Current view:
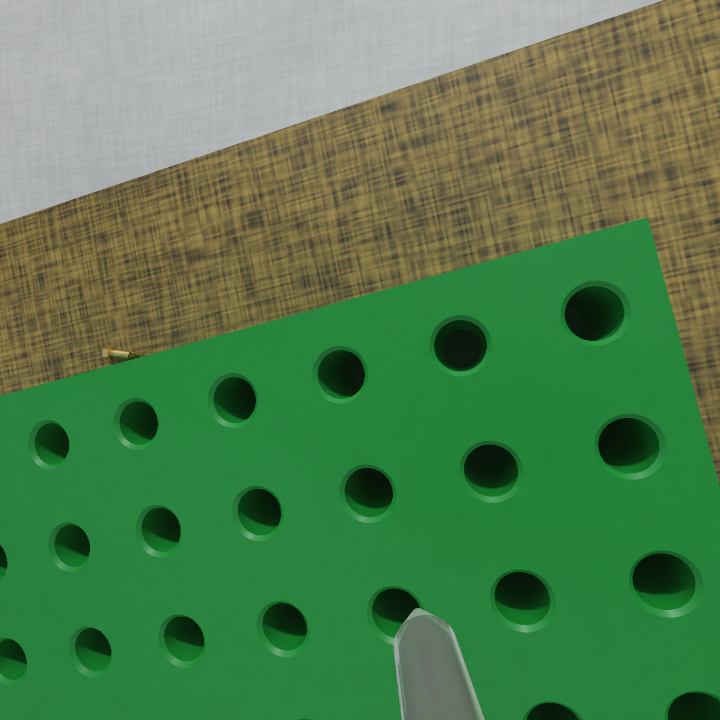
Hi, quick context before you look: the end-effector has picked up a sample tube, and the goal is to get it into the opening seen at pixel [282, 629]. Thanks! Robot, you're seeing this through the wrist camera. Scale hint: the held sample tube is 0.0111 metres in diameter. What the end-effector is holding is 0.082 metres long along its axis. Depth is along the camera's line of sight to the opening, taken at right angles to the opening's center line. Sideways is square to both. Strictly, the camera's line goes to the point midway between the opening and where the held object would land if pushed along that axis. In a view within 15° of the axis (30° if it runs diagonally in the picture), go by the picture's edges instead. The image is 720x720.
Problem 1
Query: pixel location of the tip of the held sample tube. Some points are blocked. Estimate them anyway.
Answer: (418, 615)

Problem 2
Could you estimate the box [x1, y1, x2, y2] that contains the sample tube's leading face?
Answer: [411, 608, 425, 622]

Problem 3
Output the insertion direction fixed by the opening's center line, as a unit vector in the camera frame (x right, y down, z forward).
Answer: [0.22, -0.01, 0.98]

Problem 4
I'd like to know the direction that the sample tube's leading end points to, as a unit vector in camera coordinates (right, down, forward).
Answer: [0.00, 0.00, 1.00]

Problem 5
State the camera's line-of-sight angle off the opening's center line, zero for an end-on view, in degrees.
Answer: 36.6

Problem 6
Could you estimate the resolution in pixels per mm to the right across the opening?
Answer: 4.1

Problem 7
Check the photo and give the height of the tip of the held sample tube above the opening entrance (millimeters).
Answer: 17.5

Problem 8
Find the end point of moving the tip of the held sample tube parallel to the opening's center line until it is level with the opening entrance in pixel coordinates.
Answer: (425, 574)

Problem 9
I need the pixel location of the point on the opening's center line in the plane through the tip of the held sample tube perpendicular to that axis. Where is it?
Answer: (251, 676)

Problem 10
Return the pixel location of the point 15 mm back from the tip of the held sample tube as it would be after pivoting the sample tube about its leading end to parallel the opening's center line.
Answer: (409, 664)

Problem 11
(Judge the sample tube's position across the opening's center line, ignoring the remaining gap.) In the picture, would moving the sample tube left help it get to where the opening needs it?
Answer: Yes

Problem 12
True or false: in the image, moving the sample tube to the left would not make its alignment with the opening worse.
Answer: True

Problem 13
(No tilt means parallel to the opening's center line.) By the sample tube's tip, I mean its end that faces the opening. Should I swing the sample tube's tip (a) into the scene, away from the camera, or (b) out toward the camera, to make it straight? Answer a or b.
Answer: b

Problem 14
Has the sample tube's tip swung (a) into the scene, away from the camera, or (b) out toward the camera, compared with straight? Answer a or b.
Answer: a

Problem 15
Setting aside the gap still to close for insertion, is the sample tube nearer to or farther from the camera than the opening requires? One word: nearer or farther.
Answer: nearer

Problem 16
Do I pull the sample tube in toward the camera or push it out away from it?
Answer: Push it out away from the camera, 30.2 mm.

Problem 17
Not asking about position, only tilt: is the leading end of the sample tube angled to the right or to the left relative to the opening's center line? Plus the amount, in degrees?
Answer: 11.5° left

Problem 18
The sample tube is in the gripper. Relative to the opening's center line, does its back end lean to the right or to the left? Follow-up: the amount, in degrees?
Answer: 11.5° right
